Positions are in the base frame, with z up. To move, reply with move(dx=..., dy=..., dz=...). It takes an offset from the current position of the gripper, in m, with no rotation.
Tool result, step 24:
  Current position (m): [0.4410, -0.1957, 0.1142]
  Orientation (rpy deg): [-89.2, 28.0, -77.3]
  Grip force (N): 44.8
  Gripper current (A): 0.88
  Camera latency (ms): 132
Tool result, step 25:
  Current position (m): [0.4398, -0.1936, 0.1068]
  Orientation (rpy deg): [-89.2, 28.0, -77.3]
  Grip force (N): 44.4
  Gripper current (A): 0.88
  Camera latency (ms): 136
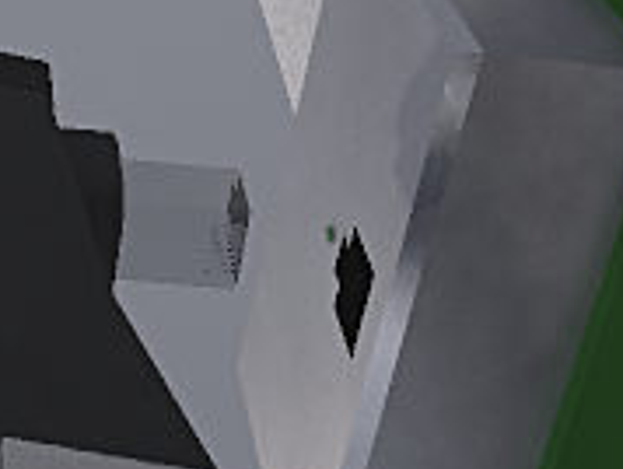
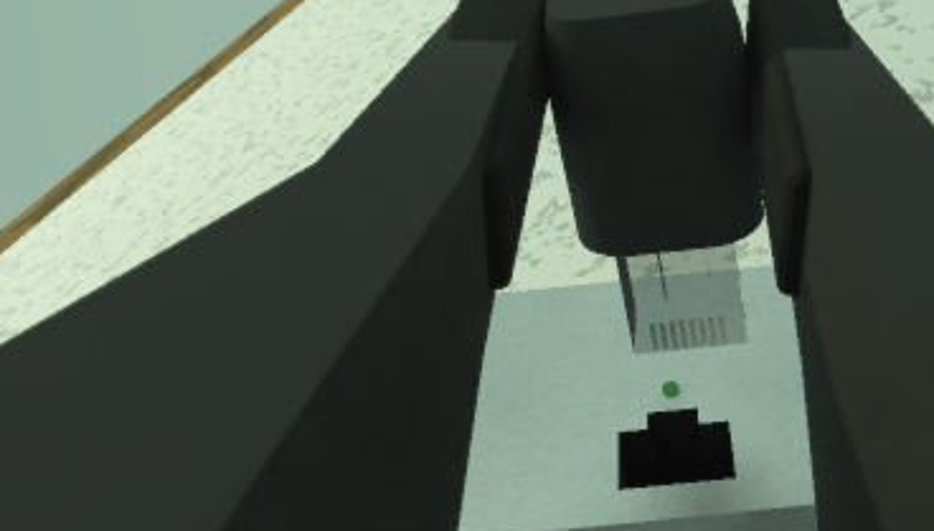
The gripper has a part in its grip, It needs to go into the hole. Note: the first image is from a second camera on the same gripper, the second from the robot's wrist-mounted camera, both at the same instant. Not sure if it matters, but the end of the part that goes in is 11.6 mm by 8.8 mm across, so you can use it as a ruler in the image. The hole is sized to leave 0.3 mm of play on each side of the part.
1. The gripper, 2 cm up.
move(dx=0.0000, dy=0.0000, dz=0.0200)
